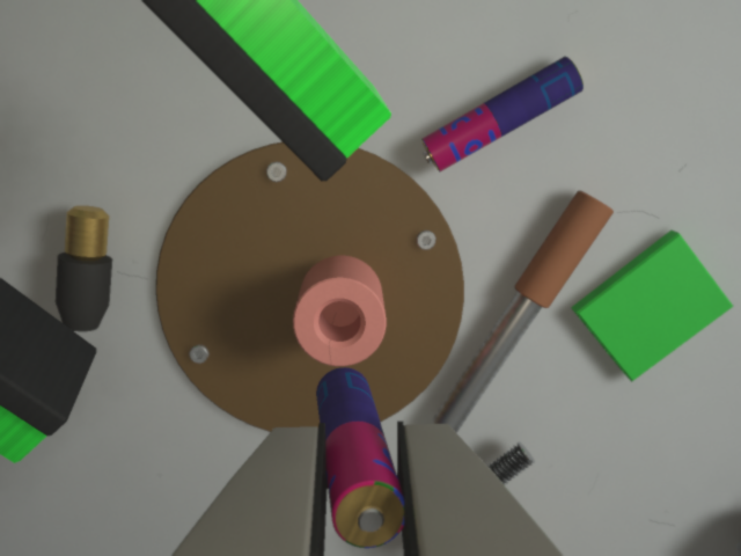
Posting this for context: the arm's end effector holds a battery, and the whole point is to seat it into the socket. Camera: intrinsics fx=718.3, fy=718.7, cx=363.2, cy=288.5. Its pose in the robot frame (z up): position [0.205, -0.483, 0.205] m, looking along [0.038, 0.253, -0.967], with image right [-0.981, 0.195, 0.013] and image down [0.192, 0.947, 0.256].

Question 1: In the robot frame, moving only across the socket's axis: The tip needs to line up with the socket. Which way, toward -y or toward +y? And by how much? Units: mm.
0 mm

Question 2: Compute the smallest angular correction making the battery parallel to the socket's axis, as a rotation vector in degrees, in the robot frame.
[1, 6, 0]

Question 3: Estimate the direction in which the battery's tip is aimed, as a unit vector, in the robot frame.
[0.10, -0.02, -1.00]

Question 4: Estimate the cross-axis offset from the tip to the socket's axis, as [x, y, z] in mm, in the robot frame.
[1.5, -0.3, 0.0]

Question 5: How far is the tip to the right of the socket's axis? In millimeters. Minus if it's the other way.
+1

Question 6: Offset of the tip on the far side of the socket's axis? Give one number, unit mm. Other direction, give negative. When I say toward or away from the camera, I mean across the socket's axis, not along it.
0

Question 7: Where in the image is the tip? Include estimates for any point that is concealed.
[342, 391]

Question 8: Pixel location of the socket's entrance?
[339, 323]

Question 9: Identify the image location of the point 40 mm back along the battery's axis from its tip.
[366, 501]

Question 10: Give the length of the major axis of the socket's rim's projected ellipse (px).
43 px

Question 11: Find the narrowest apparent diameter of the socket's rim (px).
40 px

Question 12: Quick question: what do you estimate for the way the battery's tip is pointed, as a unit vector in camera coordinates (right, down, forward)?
[-0.11, -0.25, 0.96]

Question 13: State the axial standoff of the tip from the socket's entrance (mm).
45 mm

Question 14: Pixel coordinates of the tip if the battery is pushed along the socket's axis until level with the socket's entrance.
[345, 323]
